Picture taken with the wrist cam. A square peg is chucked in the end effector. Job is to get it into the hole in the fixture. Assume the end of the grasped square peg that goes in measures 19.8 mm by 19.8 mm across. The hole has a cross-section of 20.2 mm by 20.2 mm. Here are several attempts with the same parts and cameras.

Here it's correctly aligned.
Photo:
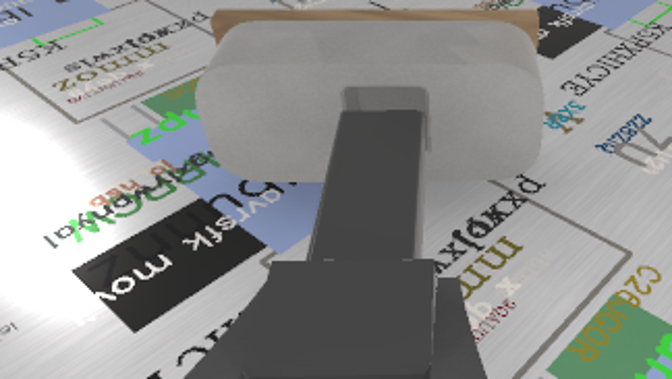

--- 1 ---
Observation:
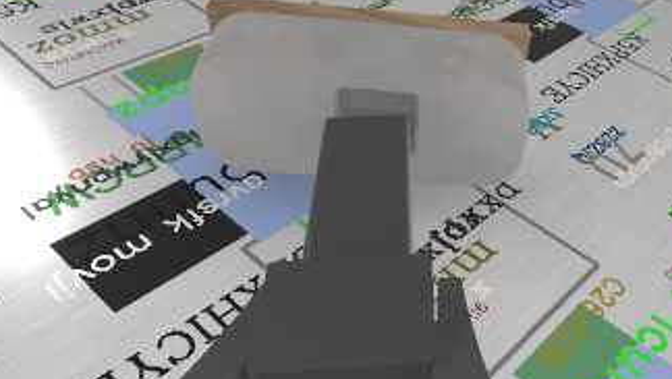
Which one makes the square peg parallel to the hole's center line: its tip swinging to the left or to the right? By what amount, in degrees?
2.8° right
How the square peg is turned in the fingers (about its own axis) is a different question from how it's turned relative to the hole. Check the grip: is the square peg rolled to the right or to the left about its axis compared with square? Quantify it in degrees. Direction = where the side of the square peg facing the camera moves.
0.1° left
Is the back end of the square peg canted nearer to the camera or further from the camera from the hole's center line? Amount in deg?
5.3° nearer

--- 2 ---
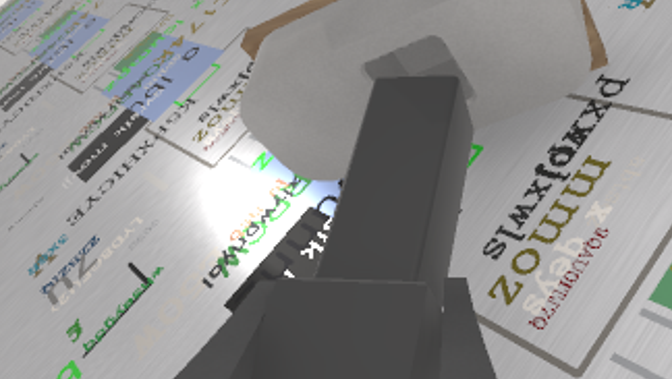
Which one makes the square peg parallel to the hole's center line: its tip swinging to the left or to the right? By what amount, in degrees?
7.1° left
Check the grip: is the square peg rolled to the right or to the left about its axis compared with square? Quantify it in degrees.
11.6° left
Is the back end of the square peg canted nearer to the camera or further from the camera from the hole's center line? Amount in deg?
8.6° further

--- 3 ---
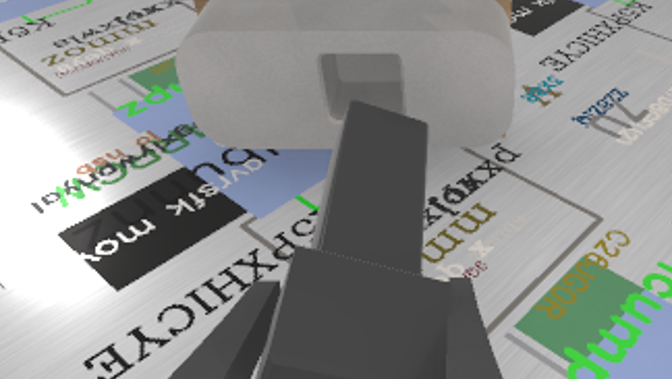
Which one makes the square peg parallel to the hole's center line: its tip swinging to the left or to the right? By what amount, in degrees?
0.0°
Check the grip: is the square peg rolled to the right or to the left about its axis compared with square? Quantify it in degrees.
21.6° right
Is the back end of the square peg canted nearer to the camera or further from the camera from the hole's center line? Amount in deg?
0.0°

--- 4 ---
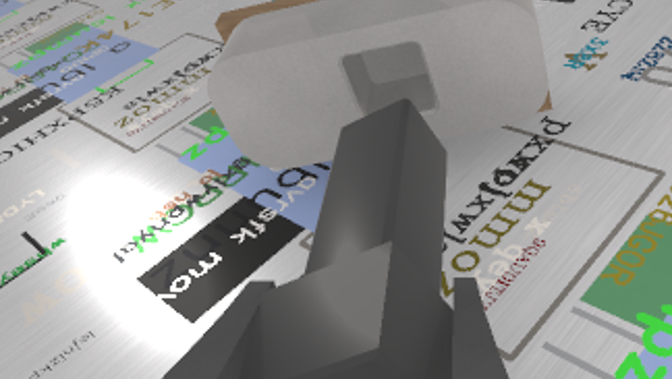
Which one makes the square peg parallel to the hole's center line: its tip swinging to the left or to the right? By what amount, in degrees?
1.0° left
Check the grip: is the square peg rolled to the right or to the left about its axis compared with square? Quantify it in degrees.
28.6° left
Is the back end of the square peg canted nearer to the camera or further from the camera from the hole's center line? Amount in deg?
0.7° further

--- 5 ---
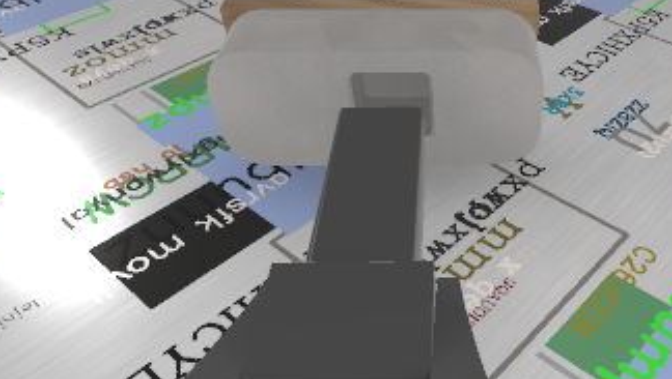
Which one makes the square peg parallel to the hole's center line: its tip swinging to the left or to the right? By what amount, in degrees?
0.0°
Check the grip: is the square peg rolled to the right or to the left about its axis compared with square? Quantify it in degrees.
0.0°
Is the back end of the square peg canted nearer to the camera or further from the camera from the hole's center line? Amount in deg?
0.0°

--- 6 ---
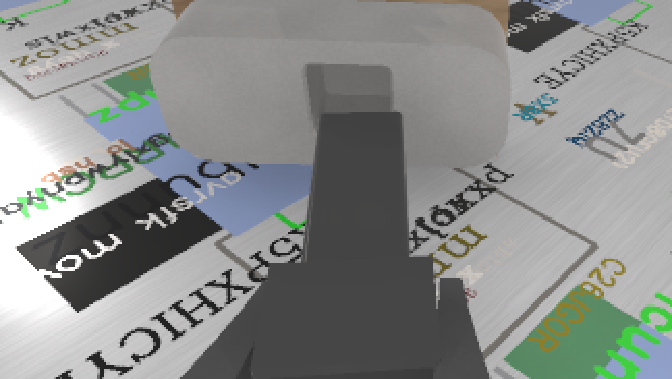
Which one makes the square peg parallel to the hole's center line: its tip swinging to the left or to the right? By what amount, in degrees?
4.5° right
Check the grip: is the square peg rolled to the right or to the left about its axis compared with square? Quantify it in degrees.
1.8° right

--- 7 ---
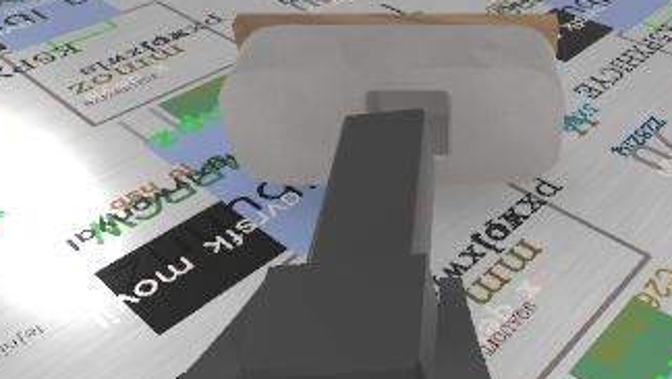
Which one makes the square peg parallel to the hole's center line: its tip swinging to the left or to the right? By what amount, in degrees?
1.3° left
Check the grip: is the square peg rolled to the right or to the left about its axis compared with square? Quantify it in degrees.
6.8° left
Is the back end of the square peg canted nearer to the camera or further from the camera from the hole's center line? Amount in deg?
0.4° nearer
